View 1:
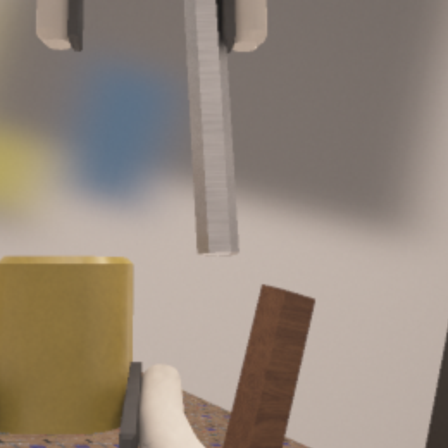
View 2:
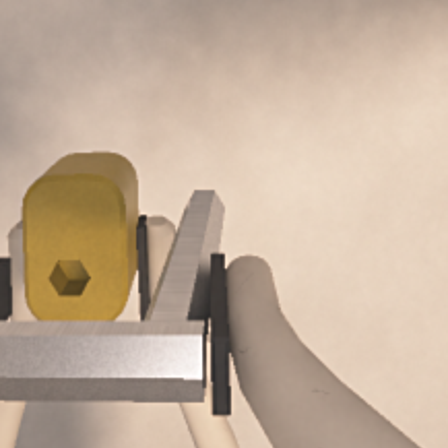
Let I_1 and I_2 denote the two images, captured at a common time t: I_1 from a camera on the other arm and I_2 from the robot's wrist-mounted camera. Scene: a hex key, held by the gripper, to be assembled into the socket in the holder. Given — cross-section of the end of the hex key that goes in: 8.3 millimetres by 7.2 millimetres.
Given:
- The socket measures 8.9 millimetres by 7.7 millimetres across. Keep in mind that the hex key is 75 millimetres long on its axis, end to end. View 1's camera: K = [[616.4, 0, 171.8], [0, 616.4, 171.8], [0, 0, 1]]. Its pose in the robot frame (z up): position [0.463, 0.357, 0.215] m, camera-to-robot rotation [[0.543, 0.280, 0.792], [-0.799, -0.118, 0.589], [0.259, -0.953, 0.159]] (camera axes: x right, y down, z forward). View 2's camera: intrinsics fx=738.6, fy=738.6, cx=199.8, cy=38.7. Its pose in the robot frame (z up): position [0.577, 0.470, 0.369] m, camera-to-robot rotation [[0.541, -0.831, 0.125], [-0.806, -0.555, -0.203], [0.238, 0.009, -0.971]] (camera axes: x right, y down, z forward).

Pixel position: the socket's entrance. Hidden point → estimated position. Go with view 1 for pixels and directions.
(60,256)
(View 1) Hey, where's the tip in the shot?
(218,255)
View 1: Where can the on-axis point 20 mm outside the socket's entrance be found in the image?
(64,142)
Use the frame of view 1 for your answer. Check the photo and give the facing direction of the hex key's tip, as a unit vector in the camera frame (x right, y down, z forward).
[0.05, 0.99, -0.16]
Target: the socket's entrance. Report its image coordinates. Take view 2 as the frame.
(69,278)
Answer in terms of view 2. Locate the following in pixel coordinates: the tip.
(205,207)
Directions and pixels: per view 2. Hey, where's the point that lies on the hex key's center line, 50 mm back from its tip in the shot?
(183,293)
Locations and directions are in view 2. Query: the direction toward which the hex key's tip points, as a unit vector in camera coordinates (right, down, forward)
[0.07, -0.01, 1.00]
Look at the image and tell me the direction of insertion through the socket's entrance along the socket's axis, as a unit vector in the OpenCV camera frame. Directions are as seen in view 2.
[0.02, -0.03, 1.00]
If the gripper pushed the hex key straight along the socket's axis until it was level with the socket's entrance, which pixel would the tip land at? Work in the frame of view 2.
(205,206)
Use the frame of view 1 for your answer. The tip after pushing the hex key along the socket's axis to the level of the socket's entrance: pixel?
(218,258)
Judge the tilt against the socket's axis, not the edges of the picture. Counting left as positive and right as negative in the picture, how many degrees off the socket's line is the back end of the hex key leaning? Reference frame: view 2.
3°
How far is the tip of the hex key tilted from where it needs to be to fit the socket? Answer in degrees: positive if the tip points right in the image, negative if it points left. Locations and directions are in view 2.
+3°
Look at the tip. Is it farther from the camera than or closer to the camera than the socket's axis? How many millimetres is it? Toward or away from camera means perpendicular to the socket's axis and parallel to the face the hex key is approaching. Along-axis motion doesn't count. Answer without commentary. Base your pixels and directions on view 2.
Closer, 23 mm
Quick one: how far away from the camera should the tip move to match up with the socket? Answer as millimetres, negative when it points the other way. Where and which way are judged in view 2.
23
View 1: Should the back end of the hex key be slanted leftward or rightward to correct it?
It should be slanted rightward.
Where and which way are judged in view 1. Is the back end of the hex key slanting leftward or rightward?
It slants leftward.
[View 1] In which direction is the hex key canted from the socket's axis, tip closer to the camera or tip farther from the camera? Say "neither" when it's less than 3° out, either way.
neither
